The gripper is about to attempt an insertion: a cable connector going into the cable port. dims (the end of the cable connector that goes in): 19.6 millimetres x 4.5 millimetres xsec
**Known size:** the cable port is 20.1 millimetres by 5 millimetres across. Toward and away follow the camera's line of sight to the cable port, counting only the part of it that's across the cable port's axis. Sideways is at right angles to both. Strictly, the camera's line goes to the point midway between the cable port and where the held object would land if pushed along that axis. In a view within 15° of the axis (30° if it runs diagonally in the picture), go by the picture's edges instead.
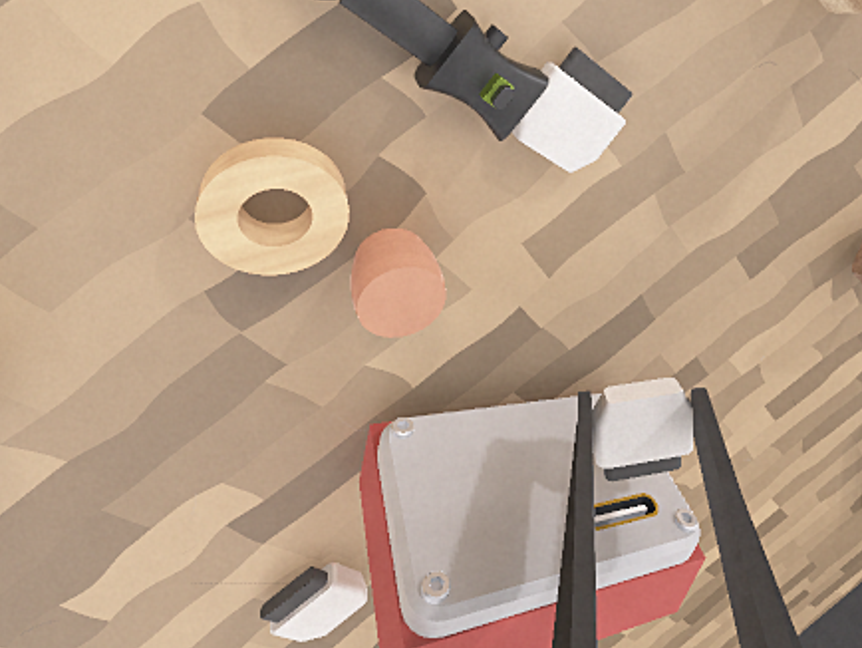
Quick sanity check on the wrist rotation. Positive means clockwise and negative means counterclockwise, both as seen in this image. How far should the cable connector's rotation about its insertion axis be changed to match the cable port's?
-14.6°
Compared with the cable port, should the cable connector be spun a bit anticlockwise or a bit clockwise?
anticlockwise
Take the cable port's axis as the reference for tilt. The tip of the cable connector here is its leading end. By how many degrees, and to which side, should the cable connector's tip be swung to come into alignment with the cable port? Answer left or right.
17.6 degrees, left
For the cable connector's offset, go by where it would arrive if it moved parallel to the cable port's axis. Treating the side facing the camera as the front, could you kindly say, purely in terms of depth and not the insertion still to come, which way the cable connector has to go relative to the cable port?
Toward the front
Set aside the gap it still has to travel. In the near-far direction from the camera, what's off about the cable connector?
It's too far from the camera.
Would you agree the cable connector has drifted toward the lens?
No
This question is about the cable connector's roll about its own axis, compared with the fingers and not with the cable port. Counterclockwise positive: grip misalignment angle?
+10.7°
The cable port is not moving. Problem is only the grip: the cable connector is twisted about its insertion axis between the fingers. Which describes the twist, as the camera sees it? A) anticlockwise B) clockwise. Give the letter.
A
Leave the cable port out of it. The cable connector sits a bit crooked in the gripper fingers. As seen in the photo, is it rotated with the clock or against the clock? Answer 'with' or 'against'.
against
